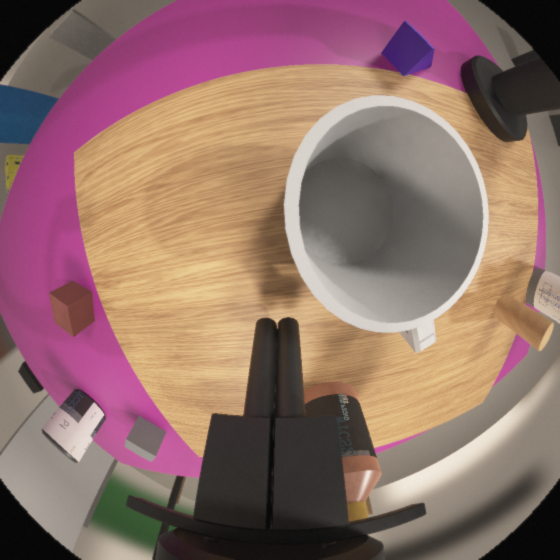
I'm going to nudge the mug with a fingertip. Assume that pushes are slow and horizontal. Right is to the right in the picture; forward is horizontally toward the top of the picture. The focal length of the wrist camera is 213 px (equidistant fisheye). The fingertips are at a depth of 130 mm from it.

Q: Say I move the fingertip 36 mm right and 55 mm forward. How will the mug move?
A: It slides along with almost no turn.

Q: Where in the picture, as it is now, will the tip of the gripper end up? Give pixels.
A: (342, 237)

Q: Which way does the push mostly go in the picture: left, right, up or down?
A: up
